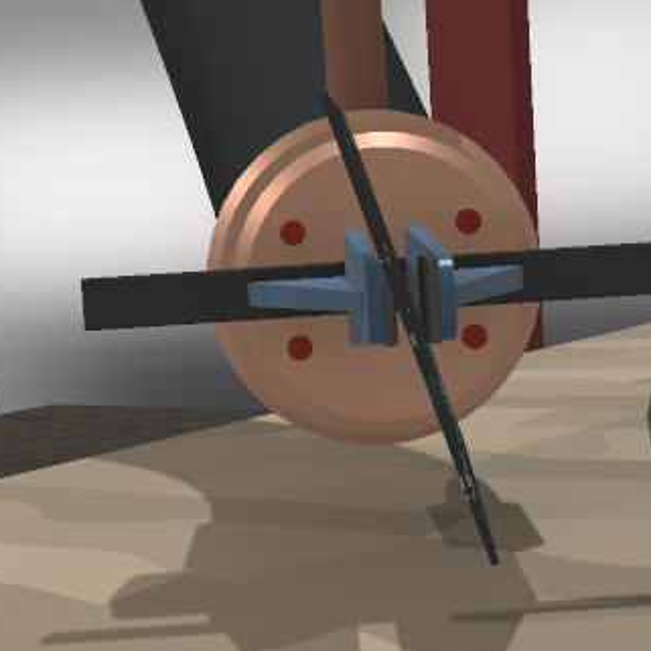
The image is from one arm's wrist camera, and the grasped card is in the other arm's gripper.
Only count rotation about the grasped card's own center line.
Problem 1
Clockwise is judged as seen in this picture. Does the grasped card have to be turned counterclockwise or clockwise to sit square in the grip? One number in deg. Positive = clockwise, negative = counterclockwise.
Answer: 17

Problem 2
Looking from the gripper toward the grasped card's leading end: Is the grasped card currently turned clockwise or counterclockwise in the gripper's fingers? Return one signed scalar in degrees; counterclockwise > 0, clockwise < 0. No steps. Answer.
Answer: -17

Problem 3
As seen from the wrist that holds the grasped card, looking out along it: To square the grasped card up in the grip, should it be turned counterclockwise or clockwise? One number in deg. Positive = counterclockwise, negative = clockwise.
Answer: 17

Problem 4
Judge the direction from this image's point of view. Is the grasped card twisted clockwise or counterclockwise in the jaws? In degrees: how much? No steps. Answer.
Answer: Counterclockwise, 17°
